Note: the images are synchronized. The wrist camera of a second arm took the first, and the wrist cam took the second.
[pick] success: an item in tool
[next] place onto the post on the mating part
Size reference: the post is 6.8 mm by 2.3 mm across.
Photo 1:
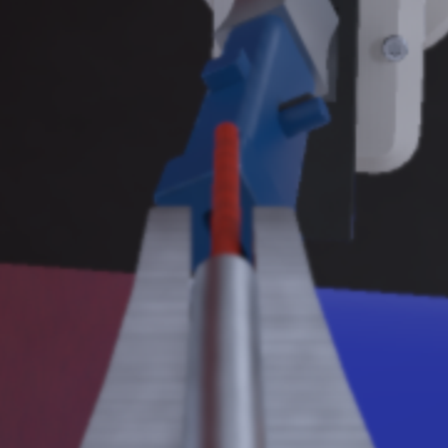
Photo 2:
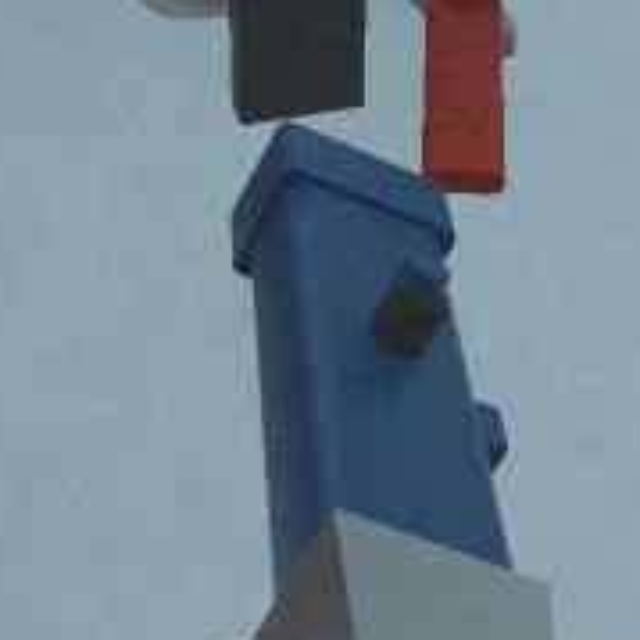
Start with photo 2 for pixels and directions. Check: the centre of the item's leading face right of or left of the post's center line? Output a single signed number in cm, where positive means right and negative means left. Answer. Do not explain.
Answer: -1.00

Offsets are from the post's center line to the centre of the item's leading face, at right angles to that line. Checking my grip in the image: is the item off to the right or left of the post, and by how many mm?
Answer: Left, 10.0 mm

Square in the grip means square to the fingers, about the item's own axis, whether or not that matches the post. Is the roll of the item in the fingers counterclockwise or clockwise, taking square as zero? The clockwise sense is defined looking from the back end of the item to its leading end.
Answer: Clockwise

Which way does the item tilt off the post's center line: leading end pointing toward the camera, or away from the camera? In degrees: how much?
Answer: Away, 7°

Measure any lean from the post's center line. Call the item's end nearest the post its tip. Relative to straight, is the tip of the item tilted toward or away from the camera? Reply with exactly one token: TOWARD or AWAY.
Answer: AWAY

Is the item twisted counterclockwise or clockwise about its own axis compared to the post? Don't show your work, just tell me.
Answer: Clockwise

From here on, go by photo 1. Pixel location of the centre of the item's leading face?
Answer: (225, 238)

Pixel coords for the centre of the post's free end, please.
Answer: (226, 155)

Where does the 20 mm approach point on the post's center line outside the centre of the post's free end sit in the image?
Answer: (227, 100)

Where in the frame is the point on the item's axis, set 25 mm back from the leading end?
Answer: (251, 138)

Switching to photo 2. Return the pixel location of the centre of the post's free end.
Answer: (463, 182)

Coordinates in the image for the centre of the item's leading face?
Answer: (337, 201)

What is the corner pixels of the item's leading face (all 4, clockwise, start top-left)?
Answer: (282, 115), (447, 185), (389, 283), (226, 218)

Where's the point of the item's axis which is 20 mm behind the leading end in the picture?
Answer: (357, 337)

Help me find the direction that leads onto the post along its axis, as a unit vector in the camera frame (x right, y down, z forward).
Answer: [0.01, -0.60, 0.80]

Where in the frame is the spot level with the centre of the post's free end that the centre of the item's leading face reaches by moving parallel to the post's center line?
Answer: (339, 178)

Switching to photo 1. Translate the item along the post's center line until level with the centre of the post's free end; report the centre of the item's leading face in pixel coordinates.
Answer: (224, 250)

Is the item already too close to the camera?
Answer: No

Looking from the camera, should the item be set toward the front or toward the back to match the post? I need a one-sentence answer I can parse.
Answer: It should be set toward the front.

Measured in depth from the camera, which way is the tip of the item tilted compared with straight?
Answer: Away from the camera
